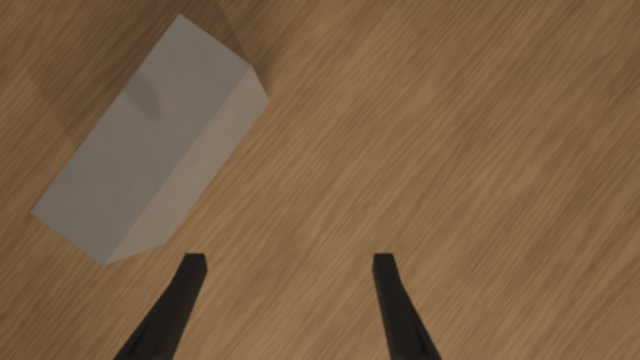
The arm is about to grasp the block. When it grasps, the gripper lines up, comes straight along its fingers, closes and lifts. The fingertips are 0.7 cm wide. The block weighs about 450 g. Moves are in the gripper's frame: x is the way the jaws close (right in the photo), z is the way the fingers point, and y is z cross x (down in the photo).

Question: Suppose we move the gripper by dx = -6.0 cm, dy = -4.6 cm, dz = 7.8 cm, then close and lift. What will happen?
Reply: The fingers miss it, and close on air.

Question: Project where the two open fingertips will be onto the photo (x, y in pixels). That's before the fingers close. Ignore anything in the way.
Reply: [123, 96] and [246, 96]

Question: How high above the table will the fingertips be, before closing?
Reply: 8.1 cm

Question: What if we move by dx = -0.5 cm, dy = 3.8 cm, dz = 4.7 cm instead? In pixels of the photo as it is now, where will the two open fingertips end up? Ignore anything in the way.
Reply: [231, 256] and [346, 256]

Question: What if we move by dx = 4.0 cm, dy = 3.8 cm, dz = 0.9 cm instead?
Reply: [308, 310] and [446, 310]
